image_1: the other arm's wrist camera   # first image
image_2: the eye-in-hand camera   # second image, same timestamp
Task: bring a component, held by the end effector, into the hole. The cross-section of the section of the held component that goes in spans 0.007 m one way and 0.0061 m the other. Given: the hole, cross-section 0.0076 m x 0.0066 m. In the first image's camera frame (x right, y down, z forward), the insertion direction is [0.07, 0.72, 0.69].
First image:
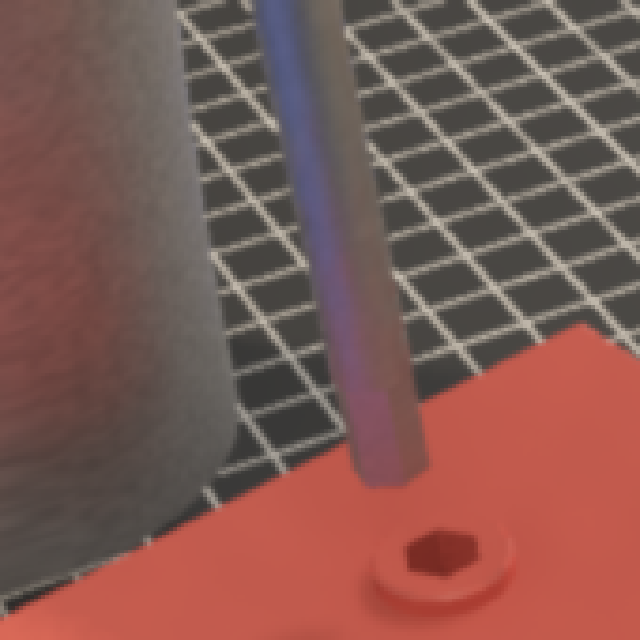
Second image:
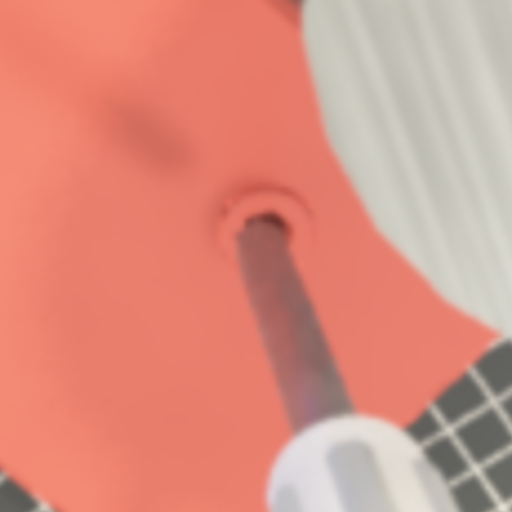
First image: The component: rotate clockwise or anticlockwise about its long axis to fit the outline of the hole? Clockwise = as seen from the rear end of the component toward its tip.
Clockwise
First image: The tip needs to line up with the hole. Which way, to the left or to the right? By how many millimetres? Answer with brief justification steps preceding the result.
Tip at [392, 471], hole at [441, 553]
Gap along the axis ≈ 10.0 mm
Pushed straight in, it lands at [408, 562]
Its miss has a component of 34.3 px to the left
Scale that way ≈ 11.13 px/mm
Offset = 34.3 / 11.13 = 3.1 mm
So: Right, 3.1 mm
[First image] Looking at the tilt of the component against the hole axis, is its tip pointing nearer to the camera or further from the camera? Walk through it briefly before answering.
If it were straight, the component would be seen about 55° from end-on
It's seen about 60° from end-on
Its rear end leans 60 - 55 = 5° further from the camera, so its tip points nearer to the camera
So: Nearer
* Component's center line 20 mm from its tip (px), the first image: [349, 266]
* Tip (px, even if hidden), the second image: [258, 243]
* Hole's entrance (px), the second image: [267, 235]
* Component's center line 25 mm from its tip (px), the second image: [283, 309]
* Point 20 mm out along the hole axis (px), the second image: [274, 292]
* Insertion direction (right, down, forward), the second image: [-0.02, -0.56, 0.83]
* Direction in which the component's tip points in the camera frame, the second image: [-0.09, -0.52, 0.85]
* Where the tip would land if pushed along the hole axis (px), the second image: [255, 216]
